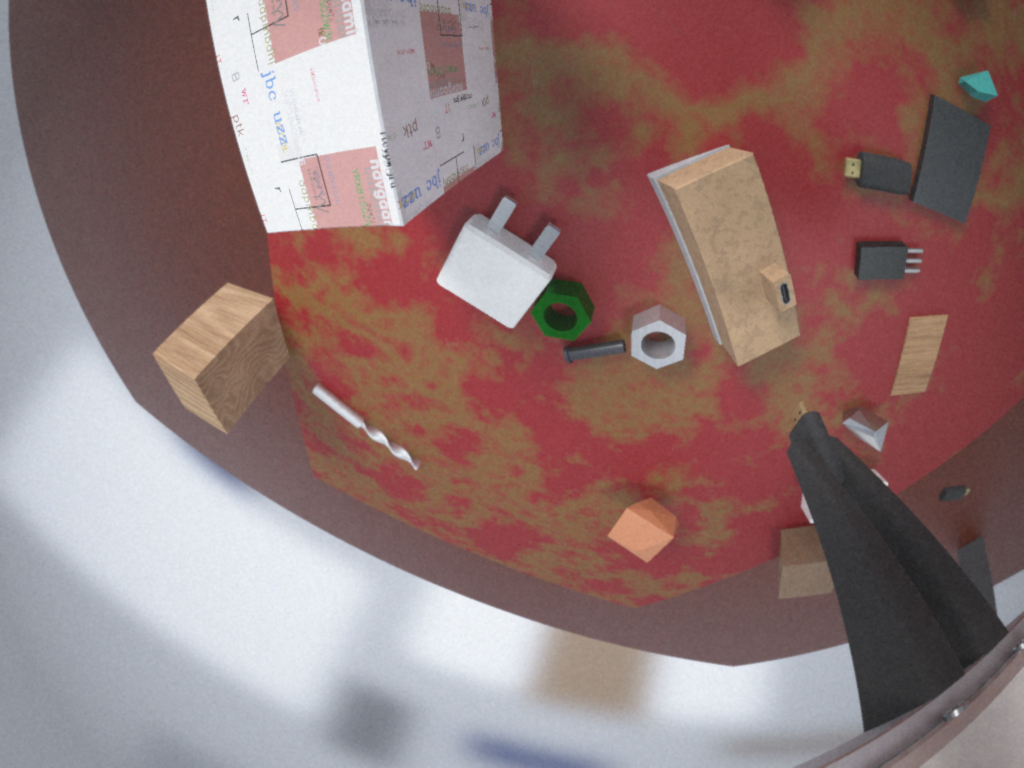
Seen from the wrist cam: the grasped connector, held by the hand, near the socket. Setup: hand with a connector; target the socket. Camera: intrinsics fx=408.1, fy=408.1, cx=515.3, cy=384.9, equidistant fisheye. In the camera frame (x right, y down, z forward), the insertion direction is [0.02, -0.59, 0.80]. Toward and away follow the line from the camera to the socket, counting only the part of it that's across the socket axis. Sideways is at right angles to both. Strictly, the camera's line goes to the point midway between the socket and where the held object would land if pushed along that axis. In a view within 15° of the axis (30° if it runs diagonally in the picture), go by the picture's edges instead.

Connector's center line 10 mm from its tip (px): (806, 432)
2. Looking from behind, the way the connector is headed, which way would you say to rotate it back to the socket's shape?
Counterclockwise.
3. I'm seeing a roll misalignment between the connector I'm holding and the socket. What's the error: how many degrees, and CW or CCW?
32° CW
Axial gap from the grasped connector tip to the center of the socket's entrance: 32.4 mm
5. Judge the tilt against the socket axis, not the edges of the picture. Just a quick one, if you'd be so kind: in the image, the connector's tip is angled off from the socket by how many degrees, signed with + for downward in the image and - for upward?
-10°
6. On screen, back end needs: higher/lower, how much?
Higher, 10°
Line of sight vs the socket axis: 41°
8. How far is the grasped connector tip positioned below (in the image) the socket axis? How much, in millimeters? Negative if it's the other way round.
25.4
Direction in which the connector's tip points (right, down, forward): [0.09, -0.72, 0.69]
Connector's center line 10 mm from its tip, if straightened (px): (810, 428)
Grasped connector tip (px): (797, 409)
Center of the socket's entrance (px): (785, 293)
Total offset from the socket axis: 28.4 mm
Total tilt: 11°
